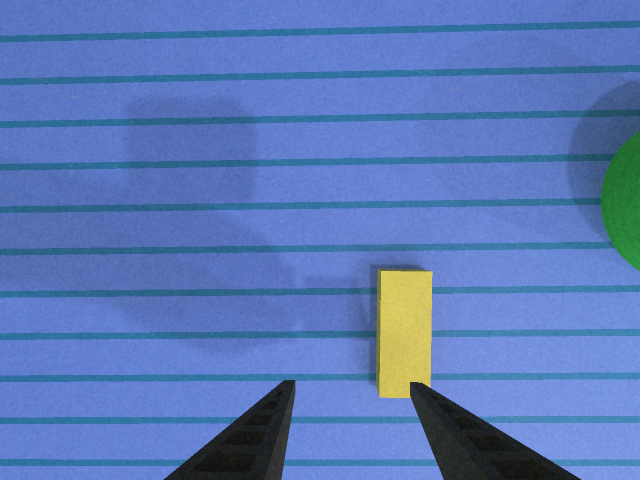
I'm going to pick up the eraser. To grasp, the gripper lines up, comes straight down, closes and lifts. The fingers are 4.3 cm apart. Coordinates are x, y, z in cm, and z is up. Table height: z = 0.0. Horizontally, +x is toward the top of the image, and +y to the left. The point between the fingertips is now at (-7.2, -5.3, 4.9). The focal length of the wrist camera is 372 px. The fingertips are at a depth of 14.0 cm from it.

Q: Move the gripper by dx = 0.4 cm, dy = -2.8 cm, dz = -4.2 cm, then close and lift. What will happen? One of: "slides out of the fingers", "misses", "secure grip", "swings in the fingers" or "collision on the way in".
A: secure grip

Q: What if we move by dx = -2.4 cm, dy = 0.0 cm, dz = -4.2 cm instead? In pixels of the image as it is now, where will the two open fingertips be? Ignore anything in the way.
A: (302, 400) and (390, 402)

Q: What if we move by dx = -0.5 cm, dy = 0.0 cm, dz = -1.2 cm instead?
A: (297, 387) and (403, 389)

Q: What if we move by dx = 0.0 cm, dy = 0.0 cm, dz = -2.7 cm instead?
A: (300, 362) and (396, 364)

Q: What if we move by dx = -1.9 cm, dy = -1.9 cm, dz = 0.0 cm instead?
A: (345, 437) and (460, 440)
